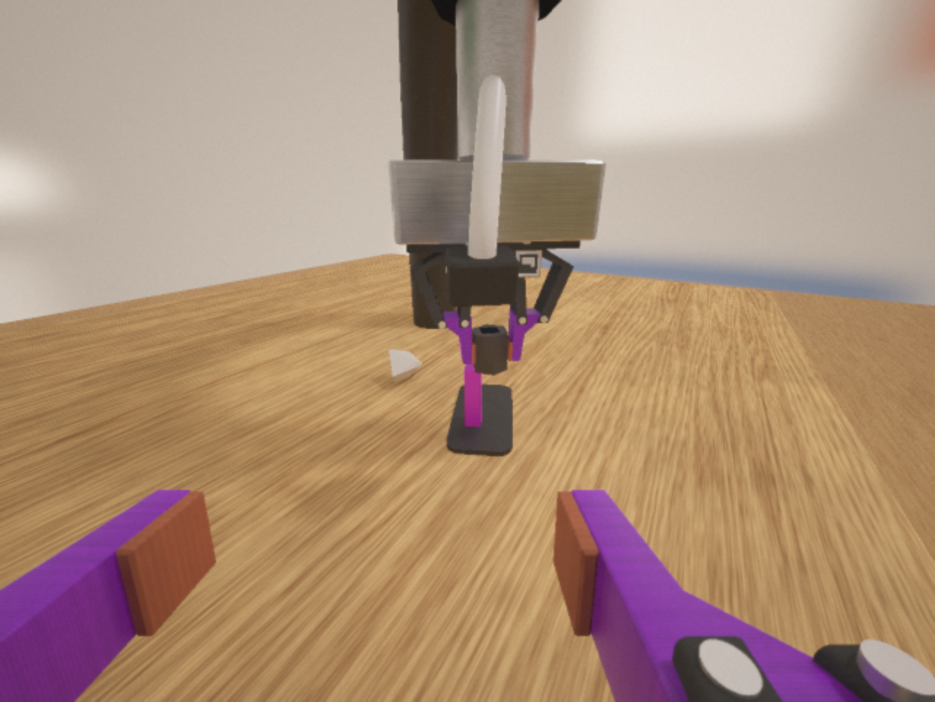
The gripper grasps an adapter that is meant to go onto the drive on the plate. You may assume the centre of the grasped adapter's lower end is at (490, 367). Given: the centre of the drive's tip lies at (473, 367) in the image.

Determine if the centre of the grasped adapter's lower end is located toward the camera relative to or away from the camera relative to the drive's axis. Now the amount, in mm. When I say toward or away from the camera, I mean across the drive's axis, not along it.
Can't tell exactly from this view: probably between 13.0 mm toward and 1.0 mm toward. I'd look again from closer, or from another side.
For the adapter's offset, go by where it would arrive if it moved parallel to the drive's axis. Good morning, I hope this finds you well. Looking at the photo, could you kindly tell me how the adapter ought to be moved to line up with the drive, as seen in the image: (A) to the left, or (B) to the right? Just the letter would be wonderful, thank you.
A
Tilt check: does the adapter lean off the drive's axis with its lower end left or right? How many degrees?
right, 2°
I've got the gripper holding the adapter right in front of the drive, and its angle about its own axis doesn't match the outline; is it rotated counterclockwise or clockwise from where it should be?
It's rotated 14° counterclockwise from where it should be.
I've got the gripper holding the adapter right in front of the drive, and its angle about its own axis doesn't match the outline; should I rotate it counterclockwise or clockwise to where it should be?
Rotate it 14° clockwise.
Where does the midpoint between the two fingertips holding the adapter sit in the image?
(490, 358)
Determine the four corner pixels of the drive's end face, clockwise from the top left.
(465, 363), (482, 364), (480, 371), (463, 370)
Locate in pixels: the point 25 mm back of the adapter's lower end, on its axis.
(489, 335)
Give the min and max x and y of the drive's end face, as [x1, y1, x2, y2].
[463, 363, 482, 371]
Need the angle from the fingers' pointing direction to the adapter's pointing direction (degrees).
2°
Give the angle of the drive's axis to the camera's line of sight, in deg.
64°
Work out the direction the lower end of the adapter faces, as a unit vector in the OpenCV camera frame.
[0.04, 0.92, 0.40]
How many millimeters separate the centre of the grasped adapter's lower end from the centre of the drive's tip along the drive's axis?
3.9 mm
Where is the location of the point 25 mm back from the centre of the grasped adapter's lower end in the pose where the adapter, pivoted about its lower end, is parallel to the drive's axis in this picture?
(490, 335)
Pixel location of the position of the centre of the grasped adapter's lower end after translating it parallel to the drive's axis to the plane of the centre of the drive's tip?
(490, 372)
